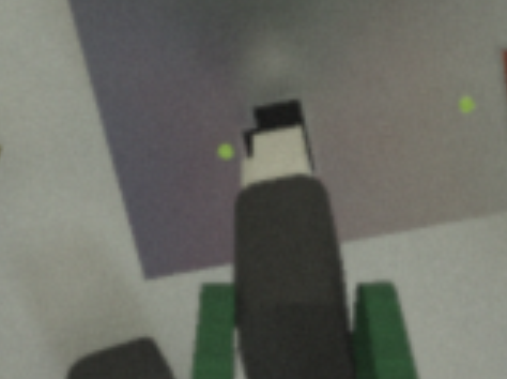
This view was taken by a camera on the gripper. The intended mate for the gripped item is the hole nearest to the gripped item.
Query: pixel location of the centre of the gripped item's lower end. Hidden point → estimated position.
(285, 167)
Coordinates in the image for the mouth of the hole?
(284, 139)
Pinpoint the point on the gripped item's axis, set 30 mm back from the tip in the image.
(294, 317)
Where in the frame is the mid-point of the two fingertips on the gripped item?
(293, 331)
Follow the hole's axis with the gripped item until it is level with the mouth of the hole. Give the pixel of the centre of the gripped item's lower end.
(283, 139)
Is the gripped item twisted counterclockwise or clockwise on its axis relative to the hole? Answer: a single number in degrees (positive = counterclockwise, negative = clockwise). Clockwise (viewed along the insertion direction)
0
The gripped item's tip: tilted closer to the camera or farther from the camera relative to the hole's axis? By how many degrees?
0°
